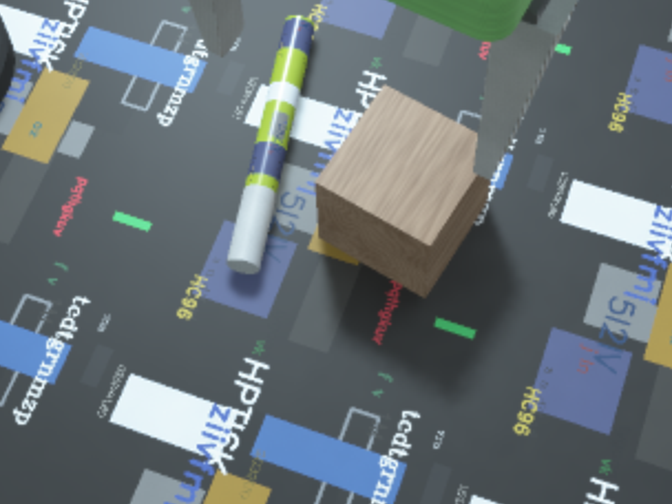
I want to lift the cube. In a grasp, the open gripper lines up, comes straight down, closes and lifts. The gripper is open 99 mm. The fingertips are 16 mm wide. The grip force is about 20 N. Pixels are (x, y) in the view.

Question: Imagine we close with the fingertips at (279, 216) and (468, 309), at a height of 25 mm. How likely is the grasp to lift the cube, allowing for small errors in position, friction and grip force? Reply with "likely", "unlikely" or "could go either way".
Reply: could go either way
